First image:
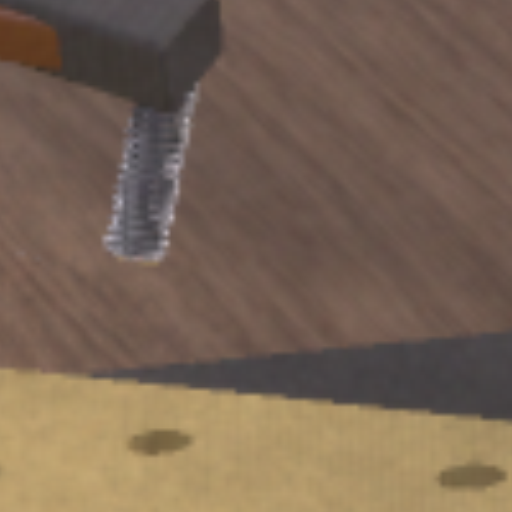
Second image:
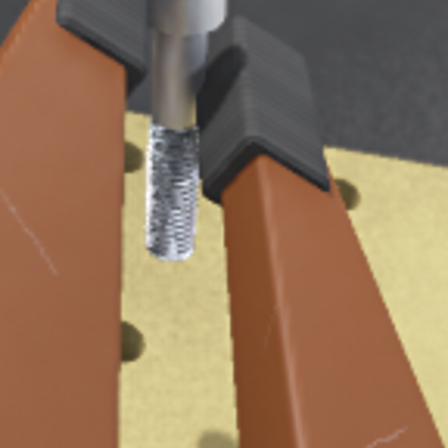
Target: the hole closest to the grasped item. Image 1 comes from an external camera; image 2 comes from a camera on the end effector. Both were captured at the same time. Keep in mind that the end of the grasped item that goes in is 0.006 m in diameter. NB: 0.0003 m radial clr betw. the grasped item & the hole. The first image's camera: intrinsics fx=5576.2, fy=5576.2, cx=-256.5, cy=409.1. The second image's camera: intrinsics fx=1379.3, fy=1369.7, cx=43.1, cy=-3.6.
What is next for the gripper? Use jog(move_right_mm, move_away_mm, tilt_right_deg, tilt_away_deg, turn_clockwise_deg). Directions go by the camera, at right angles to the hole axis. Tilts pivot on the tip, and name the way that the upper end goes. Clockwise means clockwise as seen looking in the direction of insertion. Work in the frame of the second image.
jog(-1.5, -0.3, 14, -7, 0)
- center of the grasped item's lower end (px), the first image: (134, 254)
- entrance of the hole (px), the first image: (158, 442)
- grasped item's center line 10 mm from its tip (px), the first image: (154, 153)
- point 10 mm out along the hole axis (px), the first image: (150, 344)
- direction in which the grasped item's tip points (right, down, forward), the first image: [-0.17, 0.95, 0.27]
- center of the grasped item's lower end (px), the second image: (169, 247)
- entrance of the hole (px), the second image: (120, 340)
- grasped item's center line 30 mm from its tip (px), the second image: (180, 30)
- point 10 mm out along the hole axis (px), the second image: (138, 293)
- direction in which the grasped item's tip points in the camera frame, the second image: [0.00, 0.88, 0.48]
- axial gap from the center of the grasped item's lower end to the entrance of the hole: 19.6 mm
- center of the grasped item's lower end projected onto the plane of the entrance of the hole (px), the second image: (132, 343)
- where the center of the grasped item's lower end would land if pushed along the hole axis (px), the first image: (150, 447)

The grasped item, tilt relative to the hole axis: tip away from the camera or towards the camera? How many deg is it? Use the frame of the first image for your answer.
towards, 5°

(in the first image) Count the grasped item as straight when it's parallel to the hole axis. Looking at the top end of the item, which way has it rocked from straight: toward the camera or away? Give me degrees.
Away from the camera, 5°
